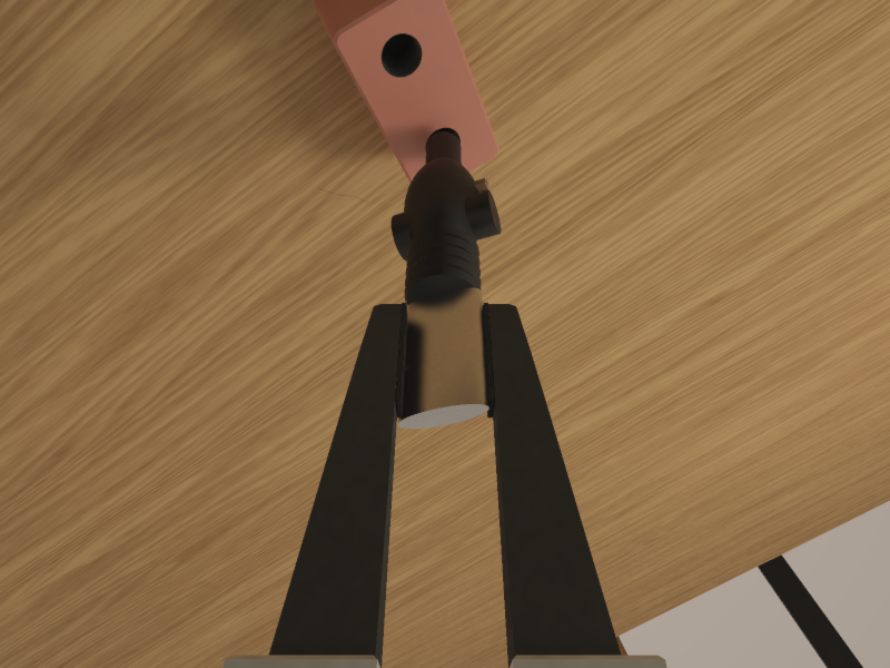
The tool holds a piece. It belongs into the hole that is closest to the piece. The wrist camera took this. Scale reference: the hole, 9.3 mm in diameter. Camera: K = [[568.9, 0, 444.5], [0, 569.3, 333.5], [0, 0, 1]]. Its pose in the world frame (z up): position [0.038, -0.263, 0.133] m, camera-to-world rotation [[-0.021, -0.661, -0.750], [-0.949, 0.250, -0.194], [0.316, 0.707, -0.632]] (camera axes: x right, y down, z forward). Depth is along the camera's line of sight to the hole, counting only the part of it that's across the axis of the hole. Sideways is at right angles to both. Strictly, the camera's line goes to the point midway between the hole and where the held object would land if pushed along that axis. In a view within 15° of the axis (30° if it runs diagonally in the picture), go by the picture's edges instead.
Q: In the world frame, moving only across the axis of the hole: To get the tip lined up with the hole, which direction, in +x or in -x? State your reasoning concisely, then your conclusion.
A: Move right ≈ 0.2 mm, along [0.46, -0.89, 0.00]
Move away from the camera ≈ 2.0 mm, along [-0.89, -0.46, 0.00]
x: 0.2 × 0.46 + 2.0 × -0.89 = -1.7 mm
So: -x
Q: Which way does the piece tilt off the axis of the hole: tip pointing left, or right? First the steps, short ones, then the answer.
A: Tip at [443, 146]
50 mm back along its center line: [443, 278]
If it were straight, that would be at [520, 269]
The difference has a component of 69.3 px left
At about 4.95 px/mm, that's 69.3 / 4.95 = 14.0 mm
Its rear end leans asin(14.0 / 50) = 16° that way, so its tip points right
So: right
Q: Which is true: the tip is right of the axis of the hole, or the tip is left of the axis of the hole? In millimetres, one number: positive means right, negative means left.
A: -0.2
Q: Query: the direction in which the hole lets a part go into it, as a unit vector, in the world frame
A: [0.00, 0.00, -1.00]
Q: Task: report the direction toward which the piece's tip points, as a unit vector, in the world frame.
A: [0.00, -0.32, -0.95]
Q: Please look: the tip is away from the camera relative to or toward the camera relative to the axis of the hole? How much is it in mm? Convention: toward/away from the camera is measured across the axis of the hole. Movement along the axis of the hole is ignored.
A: toward, 2.0 mm
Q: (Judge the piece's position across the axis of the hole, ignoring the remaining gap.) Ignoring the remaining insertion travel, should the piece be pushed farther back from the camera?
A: Yes.
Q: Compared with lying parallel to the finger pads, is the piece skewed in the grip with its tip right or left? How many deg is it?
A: 0°
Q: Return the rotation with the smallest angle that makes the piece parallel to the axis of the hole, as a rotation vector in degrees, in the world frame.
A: [18, 0, 0]
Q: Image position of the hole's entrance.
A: [443, 145]
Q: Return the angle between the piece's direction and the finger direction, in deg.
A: 0°
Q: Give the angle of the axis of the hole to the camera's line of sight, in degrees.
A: 35°
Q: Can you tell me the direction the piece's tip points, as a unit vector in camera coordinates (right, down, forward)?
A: [0.00, -0.75, 0.66]
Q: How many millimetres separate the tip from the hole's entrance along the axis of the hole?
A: 3.6 mm
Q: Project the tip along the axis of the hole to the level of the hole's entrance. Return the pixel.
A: [439, 140]
